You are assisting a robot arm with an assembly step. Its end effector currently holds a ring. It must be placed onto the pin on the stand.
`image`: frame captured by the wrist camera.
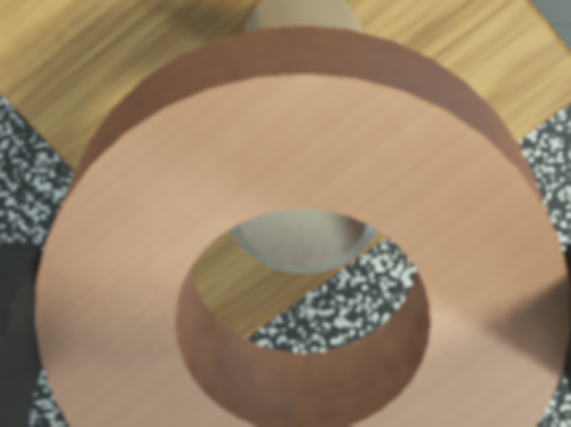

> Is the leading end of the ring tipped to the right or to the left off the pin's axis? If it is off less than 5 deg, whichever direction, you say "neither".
neither
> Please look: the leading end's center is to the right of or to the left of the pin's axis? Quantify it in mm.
0.0 mm
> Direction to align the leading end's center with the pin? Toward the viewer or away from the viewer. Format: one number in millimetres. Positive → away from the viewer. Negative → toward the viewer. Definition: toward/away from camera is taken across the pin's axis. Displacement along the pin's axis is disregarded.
-0.4
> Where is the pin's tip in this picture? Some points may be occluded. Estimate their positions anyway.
(303, 208)
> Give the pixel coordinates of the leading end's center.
(303, 252)
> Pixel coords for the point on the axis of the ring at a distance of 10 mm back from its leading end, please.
(303, 298)
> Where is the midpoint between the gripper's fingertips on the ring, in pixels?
(302, 299)
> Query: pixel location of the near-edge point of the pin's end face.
(303, 147)
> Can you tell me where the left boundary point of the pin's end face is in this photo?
(236, 208)
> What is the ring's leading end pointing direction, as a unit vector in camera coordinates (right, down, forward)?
[0.00, -0.28, 0.96]
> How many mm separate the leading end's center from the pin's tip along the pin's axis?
10.1 mm
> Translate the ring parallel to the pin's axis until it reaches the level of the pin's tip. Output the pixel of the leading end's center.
(303, 211)
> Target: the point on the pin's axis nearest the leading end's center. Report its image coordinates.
(303, 248)
